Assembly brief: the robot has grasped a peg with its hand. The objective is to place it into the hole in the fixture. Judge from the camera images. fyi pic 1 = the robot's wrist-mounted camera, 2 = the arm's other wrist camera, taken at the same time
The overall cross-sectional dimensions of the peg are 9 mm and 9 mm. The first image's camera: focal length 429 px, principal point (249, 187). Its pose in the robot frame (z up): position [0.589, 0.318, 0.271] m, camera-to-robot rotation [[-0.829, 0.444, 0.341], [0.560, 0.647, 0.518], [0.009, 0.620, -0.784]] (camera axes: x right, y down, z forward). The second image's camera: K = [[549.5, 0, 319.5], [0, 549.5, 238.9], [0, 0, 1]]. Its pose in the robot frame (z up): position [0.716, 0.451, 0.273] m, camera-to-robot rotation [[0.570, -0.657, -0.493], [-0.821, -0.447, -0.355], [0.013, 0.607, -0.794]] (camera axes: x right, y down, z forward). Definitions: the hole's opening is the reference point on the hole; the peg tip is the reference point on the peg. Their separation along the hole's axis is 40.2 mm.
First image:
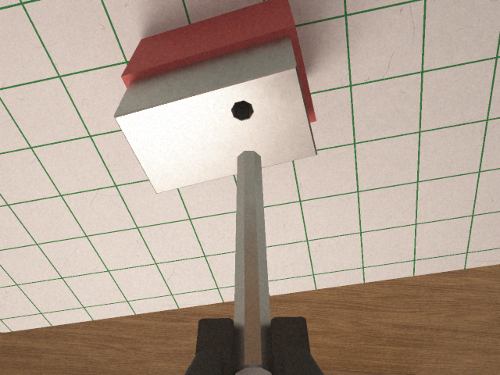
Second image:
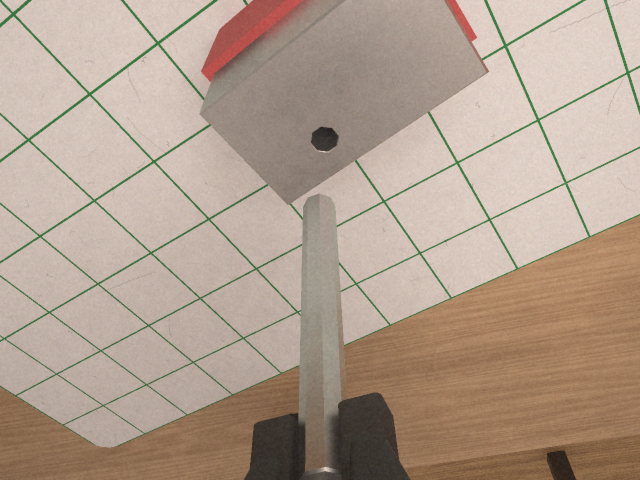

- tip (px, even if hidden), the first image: (249, 159)
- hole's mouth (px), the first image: (242, 110)
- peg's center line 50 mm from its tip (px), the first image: (251, 256)
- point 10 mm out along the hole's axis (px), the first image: (242, 121)
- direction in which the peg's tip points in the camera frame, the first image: [-0.01, -0.61, 0.79]
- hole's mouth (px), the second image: (324, 139)
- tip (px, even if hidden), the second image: (319, 206)
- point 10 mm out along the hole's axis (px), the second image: (325, 153)
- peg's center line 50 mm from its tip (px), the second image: (321, 329)
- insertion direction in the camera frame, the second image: [-0.01, -0.61, 0.79]
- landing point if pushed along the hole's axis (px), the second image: (317, 143)
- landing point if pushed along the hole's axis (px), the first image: (248, 109)
